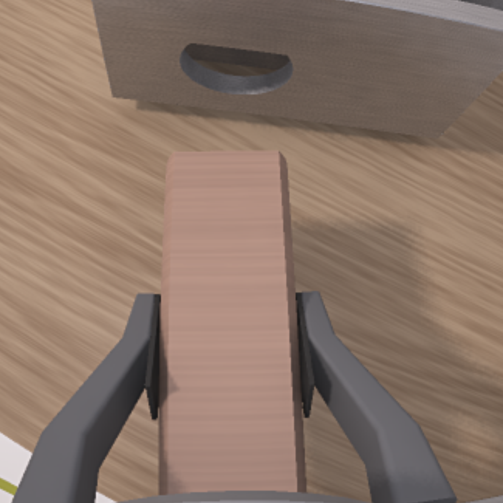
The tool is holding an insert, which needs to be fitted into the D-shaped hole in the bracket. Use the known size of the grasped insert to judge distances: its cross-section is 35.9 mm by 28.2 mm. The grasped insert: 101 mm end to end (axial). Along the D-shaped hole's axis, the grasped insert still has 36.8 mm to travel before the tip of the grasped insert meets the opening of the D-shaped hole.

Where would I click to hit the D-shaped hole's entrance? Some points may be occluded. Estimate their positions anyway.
[236, 66]

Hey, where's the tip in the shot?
[226, 169]

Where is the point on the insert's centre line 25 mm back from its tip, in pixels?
[227, 247]

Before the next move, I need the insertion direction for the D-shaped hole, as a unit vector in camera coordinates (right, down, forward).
[0.07, -0.93, 0.37]

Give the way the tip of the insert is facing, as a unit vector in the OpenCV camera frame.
[-0.04, -0.86, 0.50]

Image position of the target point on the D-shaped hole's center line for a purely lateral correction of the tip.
[224, 171]

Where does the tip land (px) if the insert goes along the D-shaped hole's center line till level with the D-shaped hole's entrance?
[238, 64]

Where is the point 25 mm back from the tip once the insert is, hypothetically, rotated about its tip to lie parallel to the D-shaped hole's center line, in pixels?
[218, 251]

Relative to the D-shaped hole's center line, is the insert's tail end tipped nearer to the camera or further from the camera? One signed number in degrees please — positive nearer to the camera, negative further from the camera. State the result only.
9

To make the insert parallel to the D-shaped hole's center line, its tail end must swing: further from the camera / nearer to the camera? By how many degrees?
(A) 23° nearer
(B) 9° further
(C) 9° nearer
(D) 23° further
B

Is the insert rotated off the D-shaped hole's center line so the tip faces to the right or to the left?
left

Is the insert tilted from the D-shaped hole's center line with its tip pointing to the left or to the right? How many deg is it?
5° left

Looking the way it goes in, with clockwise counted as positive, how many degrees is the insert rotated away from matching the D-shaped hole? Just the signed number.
-5

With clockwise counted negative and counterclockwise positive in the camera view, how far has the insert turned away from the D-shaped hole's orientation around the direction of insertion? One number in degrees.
+5°

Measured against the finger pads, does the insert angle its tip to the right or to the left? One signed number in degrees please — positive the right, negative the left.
0
